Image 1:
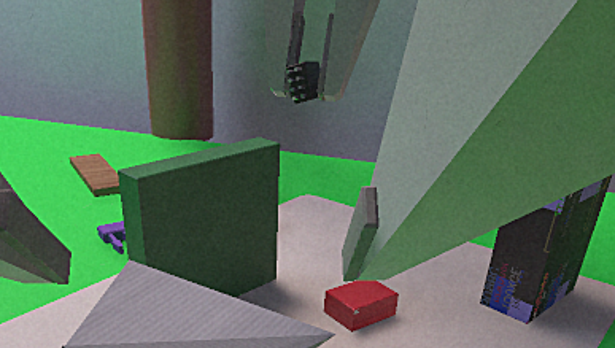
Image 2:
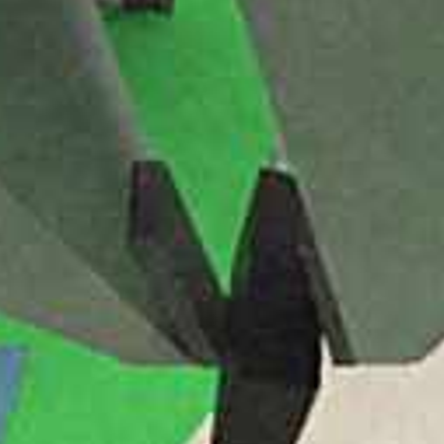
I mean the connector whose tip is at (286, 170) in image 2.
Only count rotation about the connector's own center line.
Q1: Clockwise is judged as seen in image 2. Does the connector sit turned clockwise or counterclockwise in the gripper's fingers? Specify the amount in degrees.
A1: clockwise, 19°
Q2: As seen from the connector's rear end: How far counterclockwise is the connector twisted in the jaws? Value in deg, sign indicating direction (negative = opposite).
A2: -19
